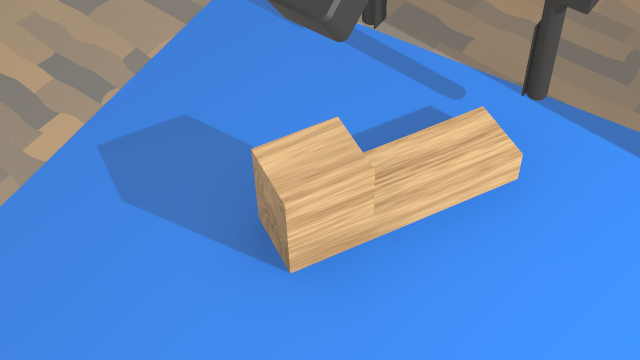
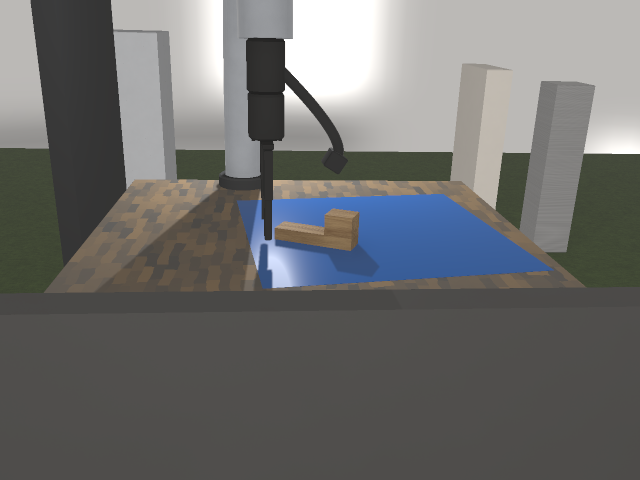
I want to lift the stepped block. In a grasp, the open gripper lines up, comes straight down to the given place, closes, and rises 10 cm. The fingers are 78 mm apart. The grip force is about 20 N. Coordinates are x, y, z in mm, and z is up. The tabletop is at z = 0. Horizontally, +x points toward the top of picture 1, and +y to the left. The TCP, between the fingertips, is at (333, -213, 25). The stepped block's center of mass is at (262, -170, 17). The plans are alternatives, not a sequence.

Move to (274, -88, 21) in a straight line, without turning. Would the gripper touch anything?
Yes.

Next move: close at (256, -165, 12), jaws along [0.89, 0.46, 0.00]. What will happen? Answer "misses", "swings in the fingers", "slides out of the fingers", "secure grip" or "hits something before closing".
secure grip

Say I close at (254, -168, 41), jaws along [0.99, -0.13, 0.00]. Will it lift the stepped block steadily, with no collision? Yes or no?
No

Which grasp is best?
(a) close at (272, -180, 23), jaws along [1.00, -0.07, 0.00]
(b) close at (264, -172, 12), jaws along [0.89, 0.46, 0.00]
(b)

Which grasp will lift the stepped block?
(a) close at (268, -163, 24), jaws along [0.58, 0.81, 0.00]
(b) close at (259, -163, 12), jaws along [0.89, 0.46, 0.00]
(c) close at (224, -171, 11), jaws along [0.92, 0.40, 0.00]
(b)

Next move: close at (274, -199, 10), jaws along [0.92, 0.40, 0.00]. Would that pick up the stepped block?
Yes.

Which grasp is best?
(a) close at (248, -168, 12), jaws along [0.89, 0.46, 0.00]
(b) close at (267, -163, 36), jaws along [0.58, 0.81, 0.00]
(a)

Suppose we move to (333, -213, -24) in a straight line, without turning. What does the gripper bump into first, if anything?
The table

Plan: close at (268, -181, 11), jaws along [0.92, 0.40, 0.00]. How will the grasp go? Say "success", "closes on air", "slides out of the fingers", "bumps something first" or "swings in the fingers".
success
